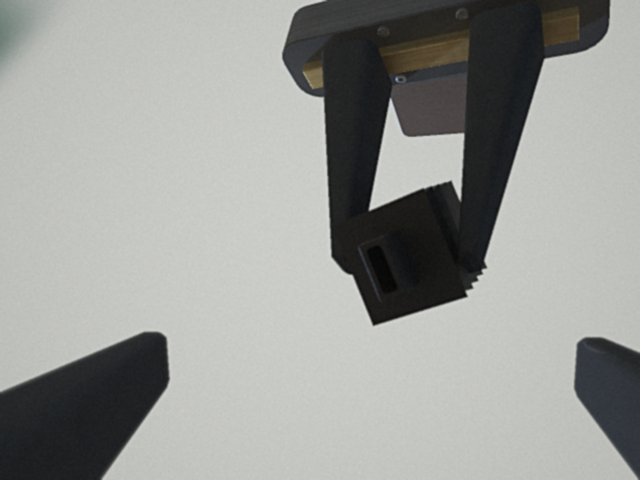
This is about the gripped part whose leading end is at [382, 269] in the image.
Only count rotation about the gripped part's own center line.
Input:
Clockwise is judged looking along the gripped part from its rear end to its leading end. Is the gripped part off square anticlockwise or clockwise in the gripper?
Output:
Clockwise

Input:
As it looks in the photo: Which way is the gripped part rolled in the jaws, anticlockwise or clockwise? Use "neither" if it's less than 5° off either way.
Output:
Anticlockwise

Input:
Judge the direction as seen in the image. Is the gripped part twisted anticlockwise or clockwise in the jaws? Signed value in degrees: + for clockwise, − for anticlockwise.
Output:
-18
